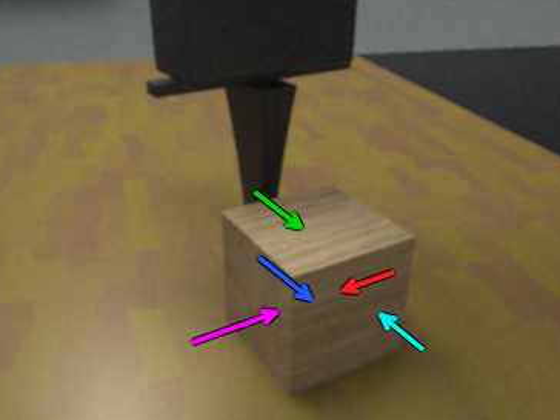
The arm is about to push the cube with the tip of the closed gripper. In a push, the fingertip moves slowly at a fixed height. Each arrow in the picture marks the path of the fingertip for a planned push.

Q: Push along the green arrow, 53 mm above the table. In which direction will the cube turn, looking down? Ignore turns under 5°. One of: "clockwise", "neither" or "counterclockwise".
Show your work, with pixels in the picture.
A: The push goes from [256, 193] to [300, 227].
In the picture, it goes mostly right.
The center of mass is at [312, 281]. Projected to the push's height, it's at [314, 237].
The push's line passes through the center of mass.
Pushing right, through the center of mass, slides it with almost no turn.
Answer: neither
